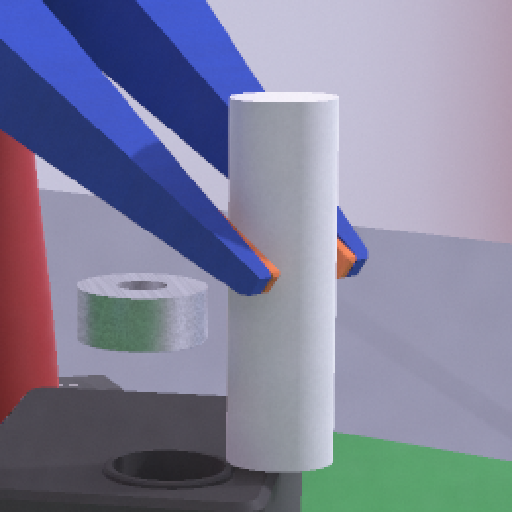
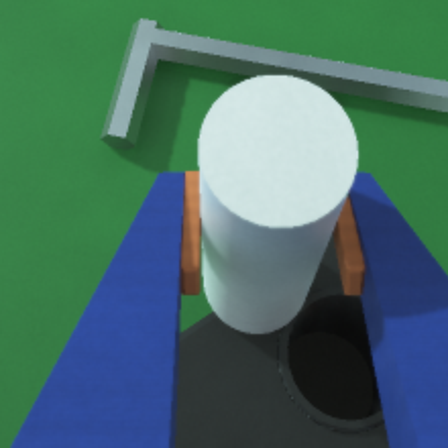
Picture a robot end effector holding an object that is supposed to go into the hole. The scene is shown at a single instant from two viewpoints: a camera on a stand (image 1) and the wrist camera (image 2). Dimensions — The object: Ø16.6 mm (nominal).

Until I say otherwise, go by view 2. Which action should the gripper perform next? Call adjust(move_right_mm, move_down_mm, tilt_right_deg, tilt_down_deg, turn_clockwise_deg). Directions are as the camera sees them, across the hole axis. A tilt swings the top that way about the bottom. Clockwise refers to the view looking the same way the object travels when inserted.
adjust(13.3, 11.2, 1, -2, 0)

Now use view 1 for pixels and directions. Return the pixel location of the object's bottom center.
[279, 459]

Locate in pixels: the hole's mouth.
[168, 465]

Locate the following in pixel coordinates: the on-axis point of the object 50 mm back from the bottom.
[283, 136]

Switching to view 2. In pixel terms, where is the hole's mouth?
[345, 355]

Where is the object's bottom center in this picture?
[255, 277]

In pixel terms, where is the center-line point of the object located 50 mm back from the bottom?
[274, 167]

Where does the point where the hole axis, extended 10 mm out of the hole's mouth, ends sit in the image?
[355, 340]

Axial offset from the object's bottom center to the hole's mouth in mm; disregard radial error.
0 mm

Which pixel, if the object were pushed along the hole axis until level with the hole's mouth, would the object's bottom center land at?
[255, 278]

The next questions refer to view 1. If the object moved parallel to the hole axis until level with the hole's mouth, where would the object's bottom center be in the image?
[279, 462]

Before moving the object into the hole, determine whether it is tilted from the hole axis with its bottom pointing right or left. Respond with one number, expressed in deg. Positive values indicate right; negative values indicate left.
1
